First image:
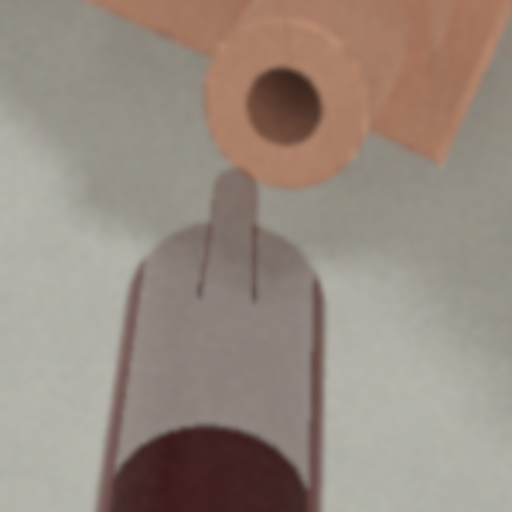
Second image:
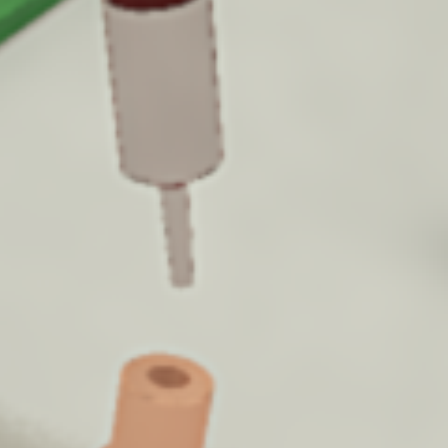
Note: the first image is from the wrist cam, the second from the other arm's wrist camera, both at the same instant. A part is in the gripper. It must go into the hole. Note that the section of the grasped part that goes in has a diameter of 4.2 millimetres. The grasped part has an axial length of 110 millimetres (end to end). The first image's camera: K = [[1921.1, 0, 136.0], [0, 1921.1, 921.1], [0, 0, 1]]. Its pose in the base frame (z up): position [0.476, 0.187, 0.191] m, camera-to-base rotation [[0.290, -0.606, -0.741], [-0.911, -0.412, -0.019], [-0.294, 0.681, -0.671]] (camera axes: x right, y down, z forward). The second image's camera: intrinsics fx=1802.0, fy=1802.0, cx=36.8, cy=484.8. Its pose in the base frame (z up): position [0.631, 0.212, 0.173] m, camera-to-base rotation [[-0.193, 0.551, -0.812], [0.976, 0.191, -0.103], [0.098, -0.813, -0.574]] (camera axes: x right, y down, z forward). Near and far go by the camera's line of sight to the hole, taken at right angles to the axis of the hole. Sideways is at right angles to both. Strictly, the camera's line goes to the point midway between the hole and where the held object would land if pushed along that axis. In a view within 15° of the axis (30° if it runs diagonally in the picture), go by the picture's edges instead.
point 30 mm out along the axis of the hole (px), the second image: [198, 192]
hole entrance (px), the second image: [168, 376]
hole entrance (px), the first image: [283, 107]
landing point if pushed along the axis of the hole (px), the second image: [167, 377]
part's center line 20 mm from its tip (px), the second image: [170, 153]
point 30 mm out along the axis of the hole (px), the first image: [183, 272]
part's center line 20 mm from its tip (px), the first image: [224, 325]
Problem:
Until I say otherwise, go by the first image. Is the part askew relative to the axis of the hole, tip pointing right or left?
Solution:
left
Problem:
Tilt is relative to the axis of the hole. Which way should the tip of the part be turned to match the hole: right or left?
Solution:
Right
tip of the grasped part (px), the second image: [182, 282]
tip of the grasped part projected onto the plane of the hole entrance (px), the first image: [285, 106]
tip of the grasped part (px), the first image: [235, 188]
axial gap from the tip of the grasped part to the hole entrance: 15.8 mm
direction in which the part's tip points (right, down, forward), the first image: [0.07, -0.74, 0.67]
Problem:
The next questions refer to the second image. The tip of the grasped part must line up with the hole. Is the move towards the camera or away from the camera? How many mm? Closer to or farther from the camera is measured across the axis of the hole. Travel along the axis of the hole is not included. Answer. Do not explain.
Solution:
0.1 mm away
